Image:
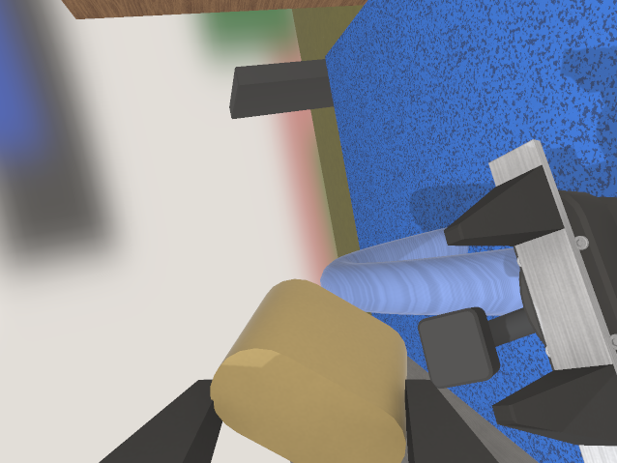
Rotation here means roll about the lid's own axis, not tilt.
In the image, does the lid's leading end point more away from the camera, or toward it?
Away
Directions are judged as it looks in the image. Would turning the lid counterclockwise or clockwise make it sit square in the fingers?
Counterclockwise
